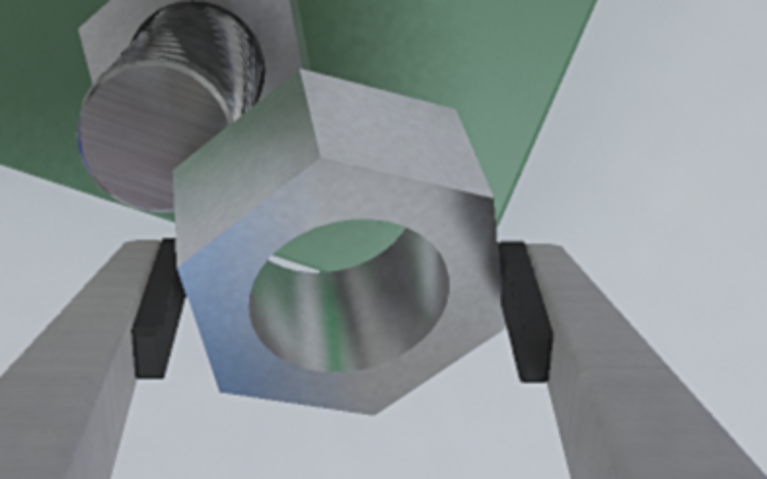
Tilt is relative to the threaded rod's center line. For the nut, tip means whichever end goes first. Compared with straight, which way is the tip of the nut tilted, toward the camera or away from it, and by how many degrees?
Toward the camera, 14°
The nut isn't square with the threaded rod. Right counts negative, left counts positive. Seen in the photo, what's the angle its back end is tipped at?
-14°
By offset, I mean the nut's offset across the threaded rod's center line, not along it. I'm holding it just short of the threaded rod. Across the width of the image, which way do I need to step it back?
To the left.
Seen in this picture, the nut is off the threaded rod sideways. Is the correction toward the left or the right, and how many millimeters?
Toward the left, 17.2 mm
